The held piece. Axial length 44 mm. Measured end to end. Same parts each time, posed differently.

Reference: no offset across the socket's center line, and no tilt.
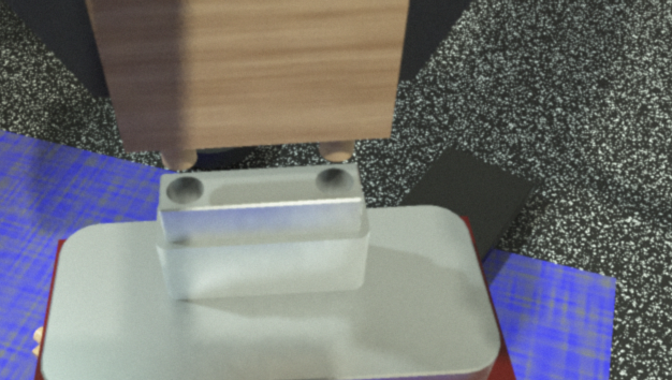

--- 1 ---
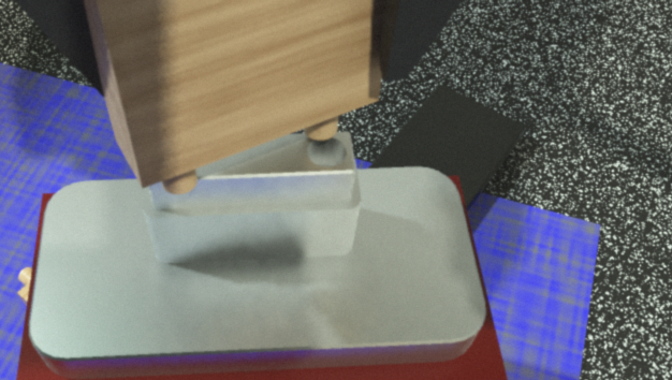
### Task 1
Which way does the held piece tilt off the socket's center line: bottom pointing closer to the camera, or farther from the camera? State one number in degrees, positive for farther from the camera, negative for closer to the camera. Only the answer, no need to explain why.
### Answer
-7.0
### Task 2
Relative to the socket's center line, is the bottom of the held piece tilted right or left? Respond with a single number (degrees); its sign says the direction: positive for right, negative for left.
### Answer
1.3
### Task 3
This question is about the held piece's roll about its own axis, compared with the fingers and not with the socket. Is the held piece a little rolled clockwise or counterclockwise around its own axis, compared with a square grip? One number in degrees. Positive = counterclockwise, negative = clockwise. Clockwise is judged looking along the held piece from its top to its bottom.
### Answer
24.3
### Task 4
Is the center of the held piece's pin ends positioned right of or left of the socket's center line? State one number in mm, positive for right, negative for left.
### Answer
0.3

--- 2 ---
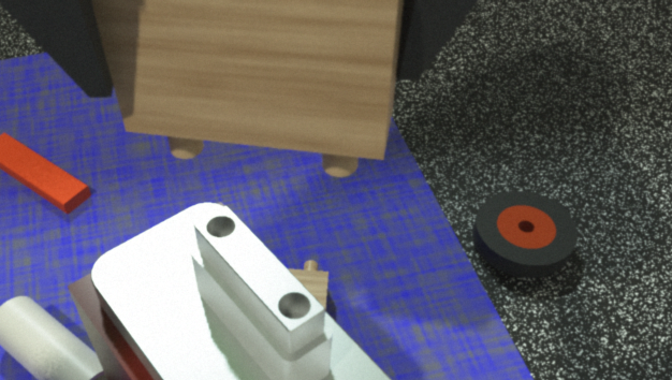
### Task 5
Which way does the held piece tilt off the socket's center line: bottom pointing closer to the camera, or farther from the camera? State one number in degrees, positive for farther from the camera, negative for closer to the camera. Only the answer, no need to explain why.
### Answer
-1.8
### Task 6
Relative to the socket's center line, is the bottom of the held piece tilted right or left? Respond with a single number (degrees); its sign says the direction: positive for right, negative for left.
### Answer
1.3
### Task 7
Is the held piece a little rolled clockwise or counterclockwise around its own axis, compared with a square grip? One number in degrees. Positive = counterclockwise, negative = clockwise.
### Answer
-15.7
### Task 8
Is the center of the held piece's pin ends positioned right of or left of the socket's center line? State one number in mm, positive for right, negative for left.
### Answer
2.7

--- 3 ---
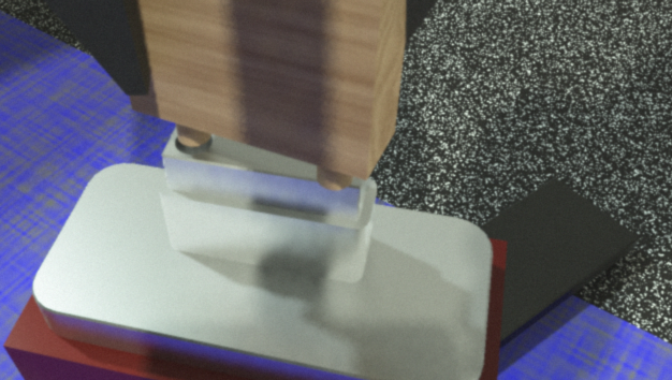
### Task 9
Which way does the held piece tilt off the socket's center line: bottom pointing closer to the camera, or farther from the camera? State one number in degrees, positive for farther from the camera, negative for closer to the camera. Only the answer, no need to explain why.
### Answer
-1.7
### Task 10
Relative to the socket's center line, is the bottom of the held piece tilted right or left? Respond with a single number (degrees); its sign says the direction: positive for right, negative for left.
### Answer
1.0
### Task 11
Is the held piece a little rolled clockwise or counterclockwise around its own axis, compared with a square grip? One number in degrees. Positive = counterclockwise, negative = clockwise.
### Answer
-29.5
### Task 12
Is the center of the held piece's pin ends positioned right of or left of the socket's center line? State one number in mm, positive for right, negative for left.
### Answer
-0.6

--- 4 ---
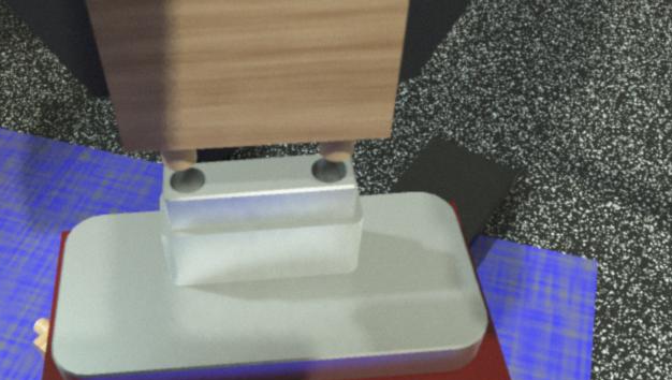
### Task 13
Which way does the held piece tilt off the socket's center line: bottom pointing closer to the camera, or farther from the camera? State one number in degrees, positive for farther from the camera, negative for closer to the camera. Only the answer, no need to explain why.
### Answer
-0.6
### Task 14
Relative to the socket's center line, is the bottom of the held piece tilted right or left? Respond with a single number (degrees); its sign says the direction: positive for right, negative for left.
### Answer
0.2
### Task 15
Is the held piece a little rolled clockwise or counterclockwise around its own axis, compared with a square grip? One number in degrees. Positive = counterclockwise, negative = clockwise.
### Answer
0.0
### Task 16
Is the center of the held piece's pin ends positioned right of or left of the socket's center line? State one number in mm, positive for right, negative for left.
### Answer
0.1

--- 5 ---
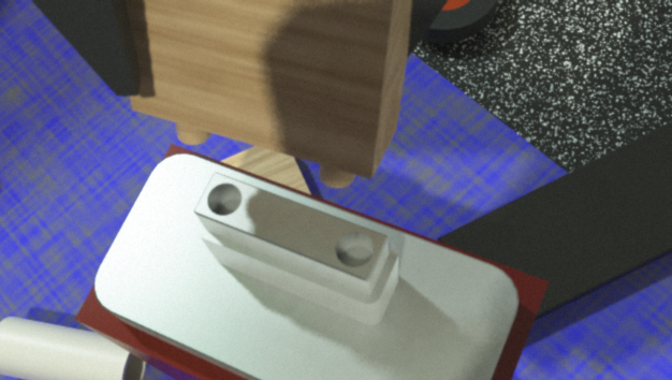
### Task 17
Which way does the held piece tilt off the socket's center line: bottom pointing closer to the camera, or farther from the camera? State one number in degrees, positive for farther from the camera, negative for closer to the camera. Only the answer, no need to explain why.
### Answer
-15.5
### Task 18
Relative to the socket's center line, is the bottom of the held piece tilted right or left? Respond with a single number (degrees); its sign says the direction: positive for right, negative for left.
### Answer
-12.7
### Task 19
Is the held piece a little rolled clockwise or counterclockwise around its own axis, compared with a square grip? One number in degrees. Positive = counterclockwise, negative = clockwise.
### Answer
-27.2
